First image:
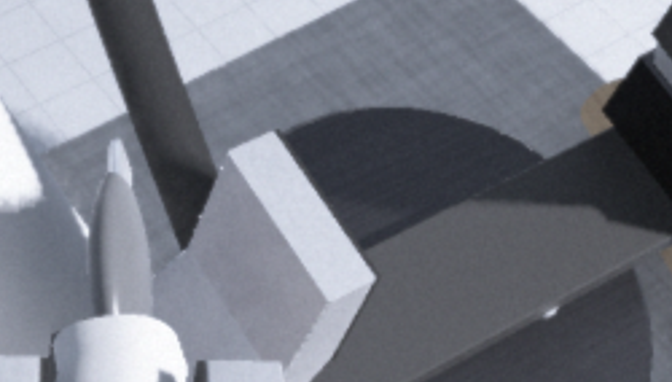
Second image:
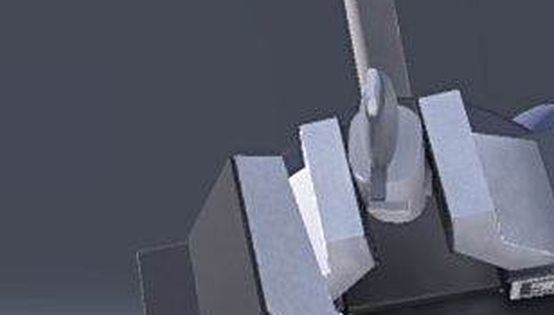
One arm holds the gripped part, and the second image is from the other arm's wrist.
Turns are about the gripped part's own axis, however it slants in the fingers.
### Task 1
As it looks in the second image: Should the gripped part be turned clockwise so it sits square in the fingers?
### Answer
No
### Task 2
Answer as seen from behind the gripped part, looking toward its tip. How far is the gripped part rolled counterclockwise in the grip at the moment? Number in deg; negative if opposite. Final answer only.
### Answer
15
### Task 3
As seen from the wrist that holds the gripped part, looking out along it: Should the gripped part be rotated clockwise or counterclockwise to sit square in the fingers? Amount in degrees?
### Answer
15° clockwise
